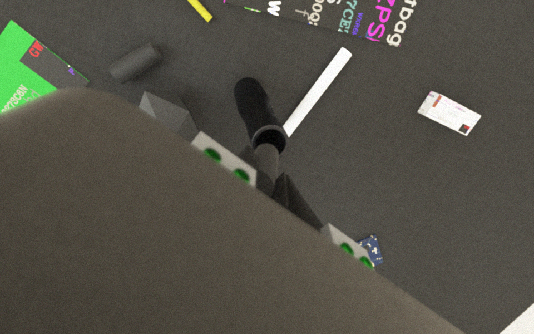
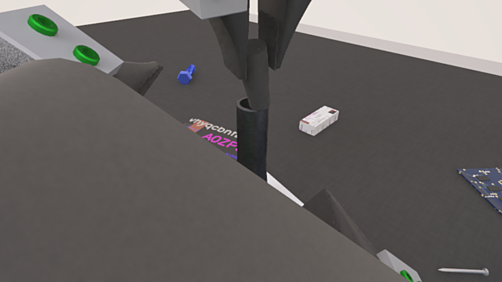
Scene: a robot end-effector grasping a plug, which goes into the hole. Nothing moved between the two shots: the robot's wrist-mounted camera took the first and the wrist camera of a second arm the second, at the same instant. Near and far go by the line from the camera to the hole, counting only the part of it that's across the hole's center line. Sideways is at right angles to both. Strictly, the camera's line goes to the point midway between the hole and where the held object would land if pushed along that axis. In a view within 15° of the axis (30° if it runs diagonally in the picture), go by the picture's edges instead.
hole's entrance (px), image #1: (270, 143)
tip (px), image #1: (266, 154)
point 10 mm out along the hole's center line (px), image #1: (274, 152)
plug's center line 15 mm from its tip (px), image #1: (261, 167)
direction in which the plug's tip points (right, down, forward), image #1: [0.14, -0.39, 0.91]
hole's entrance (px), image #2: (252, 103)
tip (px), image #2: (260, 103)
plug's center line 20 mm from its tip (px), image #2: (254, 72)
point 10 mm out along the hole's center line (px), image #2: (253, 86)
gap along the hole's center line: 1.8 mm
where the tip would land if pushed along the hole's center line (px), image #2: (259, 106)
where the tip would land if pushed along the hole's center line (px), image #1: (266, 153)
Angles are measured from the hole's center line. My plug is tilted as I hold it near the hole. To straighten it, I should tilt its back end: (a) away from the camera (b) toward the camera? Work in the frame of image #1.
a
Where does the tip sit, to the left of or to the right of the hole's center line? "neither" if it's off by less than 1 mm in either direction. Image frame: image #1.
left
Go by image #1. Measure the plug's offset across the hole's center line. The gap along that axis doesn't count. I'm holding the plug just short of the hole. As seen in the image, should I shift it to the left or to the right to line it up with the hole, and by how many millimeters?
To the right, 3.8 mm
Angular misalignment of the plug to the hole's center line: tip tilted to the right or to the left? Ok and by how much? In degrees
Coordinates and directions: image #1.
14.3° right
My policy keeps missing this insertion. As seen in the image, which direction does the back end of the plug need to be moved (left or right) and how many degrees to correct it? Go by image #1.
Right, 14.3 degrees
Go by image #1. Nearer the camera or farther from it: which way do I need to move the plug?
Nearer the camera.
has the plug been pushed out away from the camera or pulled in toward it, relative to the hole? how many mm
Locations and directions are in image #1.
pushed out away from the camera, 3.7 mm
